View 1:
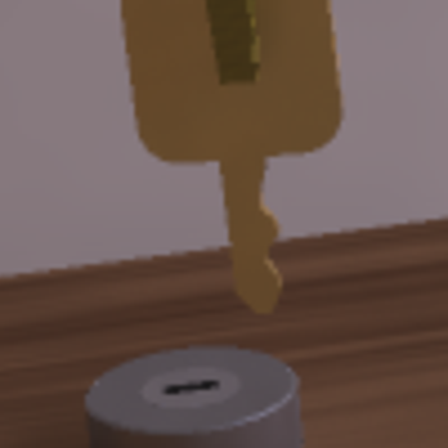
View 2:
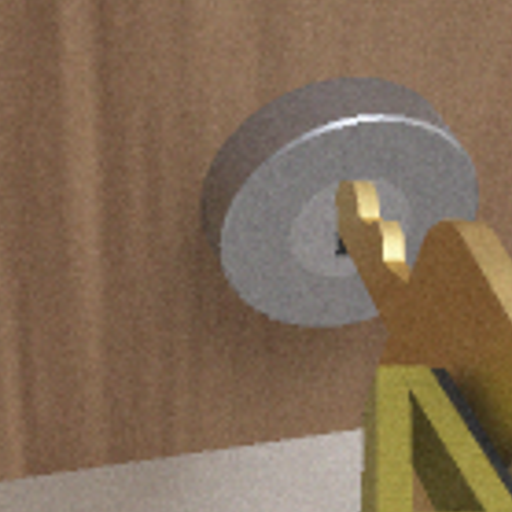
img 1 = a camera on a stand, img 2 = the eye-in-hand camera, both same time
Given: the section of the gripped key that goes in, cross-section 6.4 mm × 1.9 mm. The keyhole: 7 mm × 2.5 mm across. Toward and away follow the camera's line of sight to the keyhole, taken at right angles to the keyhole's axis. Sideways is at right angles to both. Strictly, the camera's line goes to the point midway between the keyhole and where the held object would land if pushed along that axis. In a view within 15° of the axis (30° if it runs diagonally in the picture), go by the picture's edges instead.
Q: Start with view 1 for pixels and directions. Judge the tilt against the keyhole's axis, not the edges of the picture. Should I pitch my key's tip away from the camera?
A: Yes.
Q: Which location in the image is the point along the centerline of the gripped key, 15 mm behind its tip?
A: x=250, y=197
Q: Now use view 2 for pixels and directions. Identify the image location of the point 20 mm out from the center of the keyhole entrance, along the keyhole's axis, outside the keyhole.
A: x=417, y=339
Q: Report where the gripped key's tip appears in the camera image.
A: x=347, y=187
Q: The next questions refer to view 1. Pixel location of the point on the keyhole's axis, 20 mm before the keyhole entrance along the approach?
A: x=175, y=238
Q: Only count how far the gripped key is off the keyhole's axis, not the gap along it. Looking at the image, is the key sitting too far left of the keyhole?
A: No
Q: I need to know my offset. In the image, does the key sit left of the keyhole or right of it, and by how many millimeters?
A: Right of it, 10.1 mm
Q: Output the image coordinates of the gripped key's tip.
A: x=264, y=310
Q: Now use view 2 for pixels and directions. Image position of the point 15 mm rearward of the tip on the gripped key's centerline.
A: x=394, y=277
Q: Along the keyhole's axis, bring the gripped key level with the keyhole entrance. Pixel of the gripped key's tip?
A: x=323, y=148
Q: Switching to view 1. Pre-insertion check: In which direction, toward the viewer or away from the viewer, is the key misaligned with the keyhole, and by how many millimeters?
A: Away from the viewer, 4.2 mm
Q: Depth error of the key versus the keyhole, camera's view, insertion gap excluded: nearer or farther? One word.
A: farther
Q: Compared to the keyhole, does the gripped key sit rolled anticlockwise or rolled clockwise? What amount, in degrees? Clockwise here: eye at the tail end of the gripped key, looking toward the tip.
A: 11° clockwise
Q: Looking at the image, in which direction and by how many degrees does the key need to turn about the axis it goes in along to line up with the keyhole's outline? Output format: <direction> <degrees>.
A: counterclockwise 11
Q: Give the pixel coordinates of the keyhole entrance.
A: x=191, y=387
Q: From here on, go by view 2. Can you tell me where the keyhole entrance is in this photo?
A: x=349, y=227
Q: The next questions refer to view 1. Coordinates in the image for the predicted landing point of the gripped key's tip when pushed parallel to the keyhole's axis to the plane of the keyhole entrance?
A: x=270, y=366
